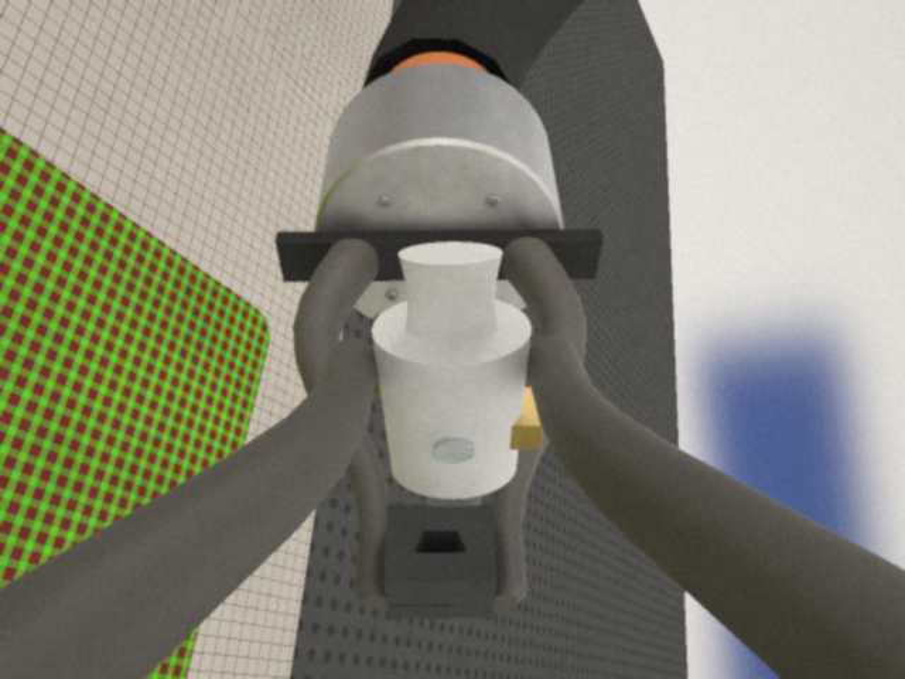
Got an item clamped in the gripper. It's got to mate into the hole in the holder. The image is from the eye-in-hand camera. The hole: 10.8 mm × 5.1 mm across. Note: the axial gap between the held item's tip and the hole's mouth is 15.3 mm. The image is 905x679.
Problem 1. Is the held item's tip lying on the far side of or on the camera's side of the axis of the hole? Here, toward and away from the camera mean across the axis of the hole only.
Far side
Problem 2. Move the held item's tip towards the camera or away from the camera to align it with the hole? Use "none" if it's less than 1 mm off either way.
Towards
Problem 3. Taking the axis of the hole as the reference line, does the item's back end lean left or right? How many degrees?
Left, 1°
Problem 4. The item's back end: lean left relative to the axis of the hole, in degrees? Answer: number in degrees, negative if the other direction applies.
1
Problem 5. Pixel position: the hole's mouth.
[440, 541]
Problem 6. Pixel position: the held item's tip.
[454, 496]
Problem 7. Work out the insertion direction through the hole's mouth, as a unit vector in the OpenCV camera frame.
[0.00, 0.62, 0.78]
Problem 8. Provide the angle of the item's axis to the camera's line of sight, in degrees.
27°
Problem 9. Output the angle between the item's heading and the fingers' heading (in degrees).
58°
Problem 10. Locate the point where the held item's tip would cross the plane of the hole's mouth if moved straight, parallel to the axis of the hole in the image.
[454, 528]
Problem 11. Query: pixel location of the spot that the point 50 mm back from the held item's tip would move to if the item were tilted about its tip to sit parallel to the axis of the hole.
[455, 342]
